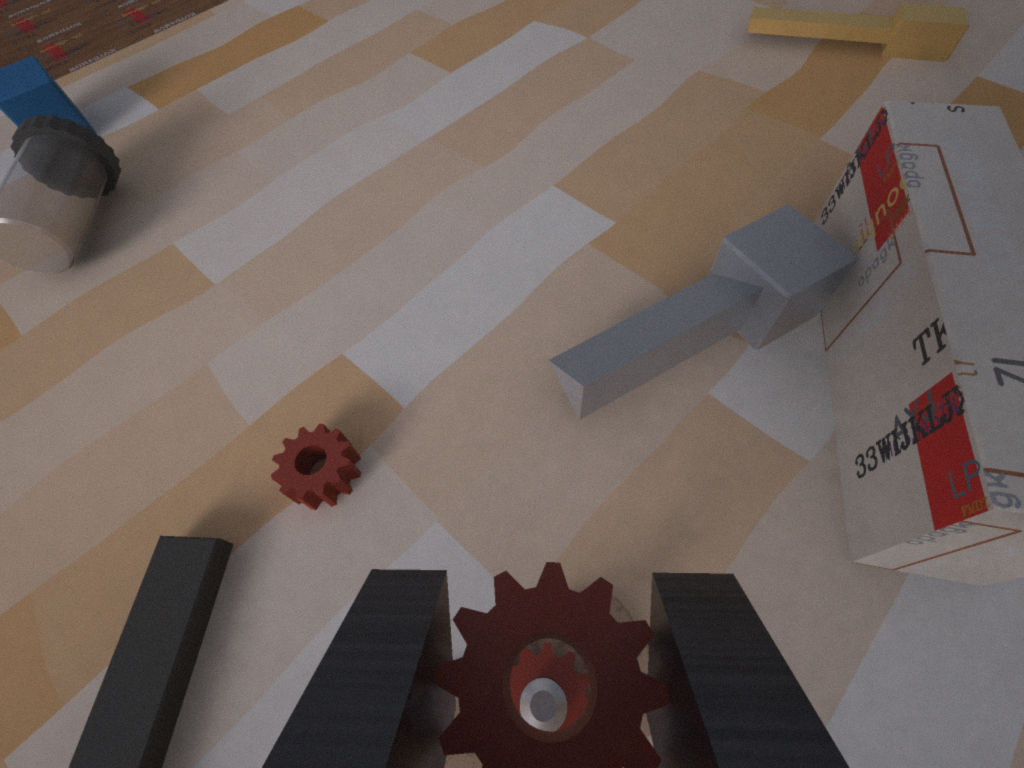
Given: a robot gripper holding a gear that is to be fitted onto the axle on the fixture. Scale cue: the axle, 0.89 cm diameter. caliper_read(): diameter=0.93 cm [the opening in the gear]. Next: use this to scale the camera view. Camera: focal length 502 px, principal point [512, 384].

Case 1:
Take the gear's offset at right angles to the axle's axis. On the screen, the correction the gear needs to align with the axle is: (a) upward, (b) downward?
(b) downward
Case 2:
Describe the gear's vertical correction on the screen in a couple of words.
Move it down
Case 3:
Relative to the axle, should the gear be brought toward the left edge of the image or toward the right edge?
It should be brought toward the left edge.
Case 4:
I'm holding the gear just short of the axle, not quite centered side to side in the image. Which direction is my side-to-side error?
Rightward.
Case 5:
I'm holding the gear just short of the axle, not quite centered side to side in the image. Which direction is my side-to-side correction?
Leftward.
